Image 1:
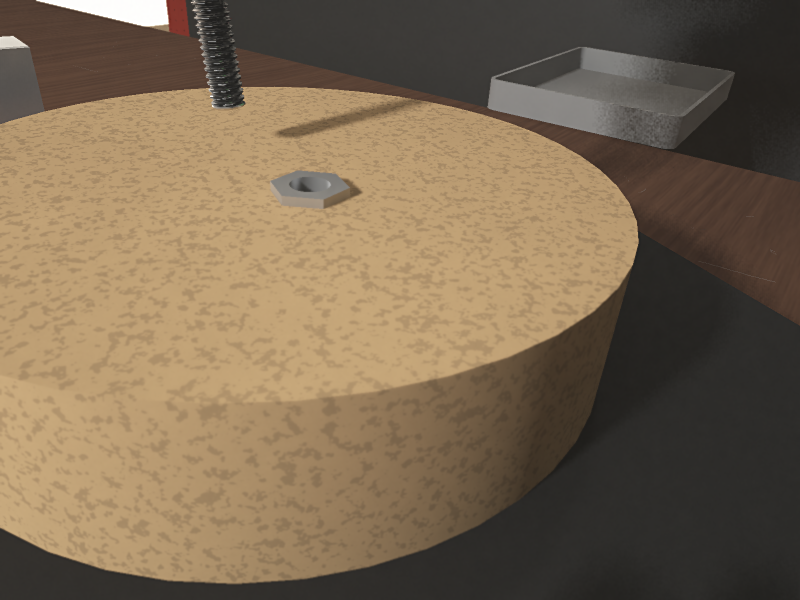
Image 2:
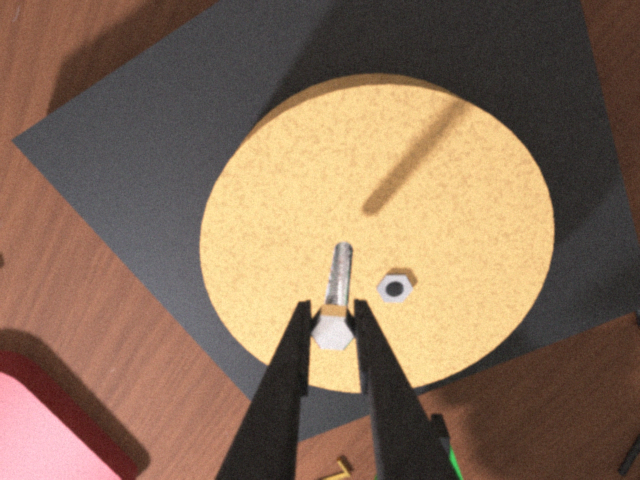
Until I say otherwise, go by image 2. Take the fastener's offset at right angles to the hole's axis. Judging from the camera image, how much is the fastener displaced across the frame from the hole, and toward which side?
18 mm toward the left

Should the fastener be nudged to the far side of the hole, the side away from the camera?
Yes

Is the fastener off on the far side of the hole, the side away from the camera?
No

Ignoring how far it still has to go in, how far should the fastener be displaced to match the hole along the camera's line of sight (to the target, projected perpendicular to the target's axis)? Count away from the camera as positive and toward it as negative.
+29 mm

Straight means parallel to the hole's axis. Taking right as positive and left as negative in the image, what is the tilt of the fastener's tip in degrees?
5.7°
